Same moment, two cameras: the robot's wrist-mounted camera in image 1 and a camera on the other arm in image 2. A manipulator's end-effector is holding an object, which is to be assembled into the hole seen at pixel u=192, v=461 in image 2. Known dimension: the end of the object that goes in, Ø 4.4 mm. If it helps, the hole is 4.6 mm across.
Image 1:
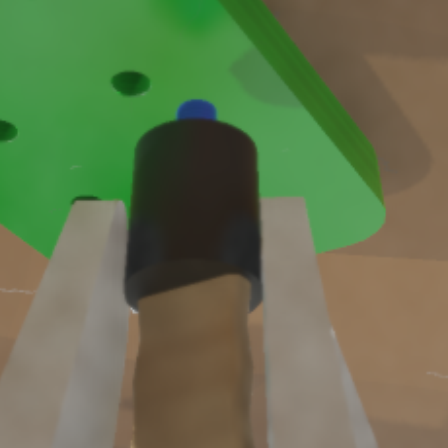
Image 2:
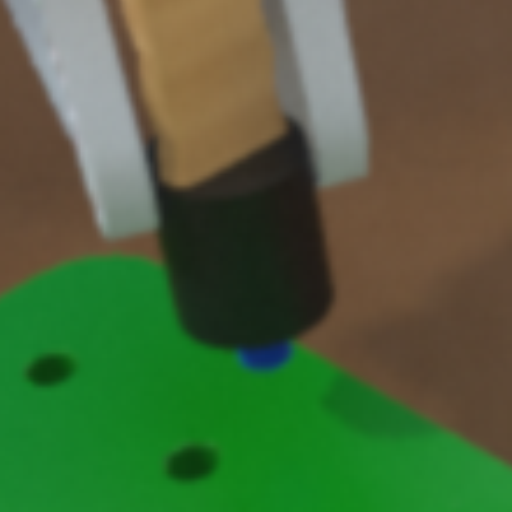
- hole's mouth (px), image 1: (130, 84)
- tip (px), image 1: (196, 111)
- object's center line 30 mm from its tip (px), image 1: (191, 416)
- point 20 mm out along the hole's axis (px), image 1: (114, 248)
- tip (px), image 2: (266, 354)
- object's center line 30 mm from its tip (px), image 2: (202, 35)
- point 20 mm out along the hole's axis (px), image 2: (144, 267)
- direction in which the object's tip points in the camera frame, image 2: [0.03, 0.77, 0.64]
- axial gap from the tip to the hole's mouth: 6 mm
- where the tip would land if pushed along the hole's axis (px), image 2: (278, 411)
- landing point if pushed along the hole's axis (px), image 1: (198, 65)
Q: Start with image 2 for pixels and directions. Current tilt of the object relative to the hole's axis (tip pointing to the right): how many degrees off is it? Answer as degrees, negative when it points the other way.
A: 0
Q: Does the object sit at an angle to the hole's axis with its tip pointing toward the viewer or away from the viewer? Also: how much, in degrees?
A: 0°
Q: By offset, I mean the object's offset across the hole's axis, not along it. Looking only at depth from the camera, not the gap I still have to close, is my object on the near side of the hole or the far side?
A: It's on the far side.
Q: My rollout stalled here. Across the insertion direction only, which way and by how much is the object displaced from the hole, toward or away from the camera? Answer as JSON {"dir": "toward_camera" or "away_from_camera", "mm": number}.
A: {"dir": "away_from_camera", "mm": 4}
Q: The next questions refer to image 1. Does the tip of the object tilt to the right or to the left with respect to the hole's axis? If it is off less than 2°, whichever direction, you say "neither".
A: neither
